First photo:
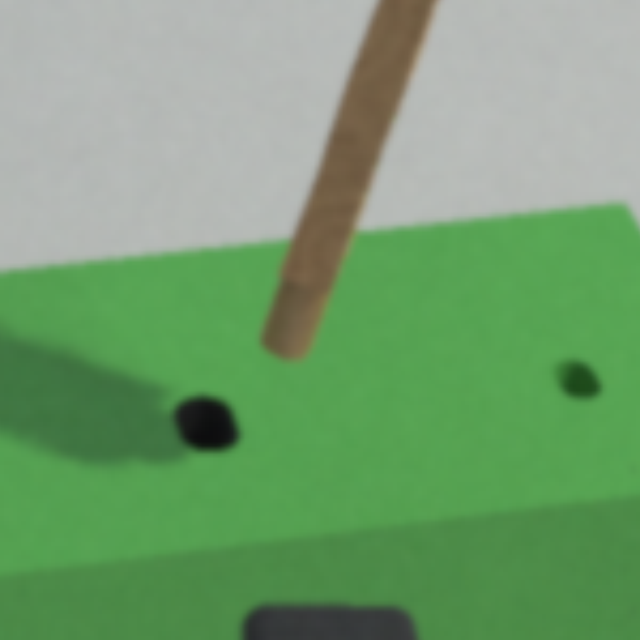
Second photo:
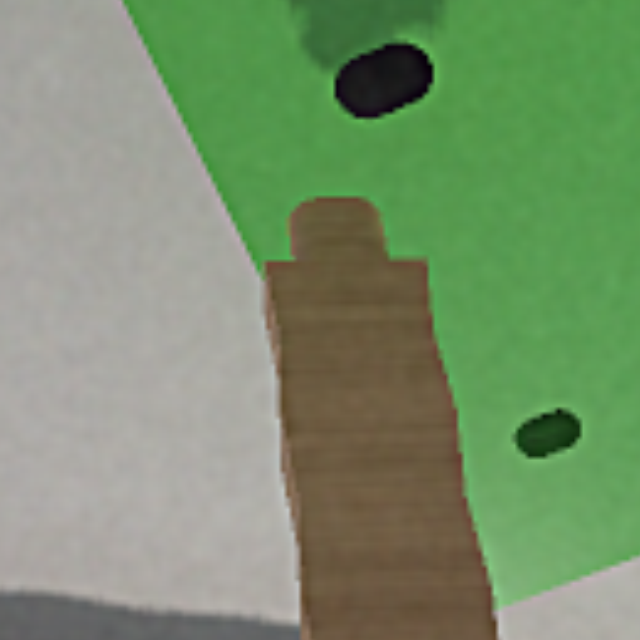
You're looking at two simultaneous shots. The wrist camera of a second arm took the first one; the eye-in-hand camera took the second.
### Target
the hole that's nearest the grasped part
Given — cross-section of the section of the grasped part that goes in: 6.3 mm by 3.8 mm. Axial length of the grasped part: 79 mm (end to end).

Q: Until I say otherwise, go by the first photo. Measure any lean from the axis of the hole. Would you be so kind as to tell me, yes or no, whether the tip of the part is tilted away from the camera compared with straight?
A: No
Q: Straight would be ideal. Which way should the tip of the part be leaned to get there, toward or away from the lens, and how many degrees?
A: Away from the lens, 5.9°
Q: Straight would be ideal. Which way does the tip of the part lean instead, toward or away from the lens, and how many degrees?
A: Toward the lens, 5.9°
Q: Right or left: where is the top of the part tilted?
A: right
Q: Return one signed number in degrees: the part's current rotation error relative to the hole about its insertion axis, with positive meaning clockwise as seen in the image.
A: 26.2
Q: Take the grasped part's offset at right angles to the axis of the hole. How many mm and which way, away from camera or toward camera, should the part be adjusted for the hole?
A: 3.9 mm away from the camera.
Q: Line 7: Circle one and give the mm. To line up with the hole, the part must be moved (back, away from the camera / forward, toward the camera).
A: Back, away from the camera, 3.9 mm
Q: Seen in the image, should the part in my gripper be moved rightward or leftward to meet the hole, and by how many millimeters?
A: Leftward, 5.9 mm
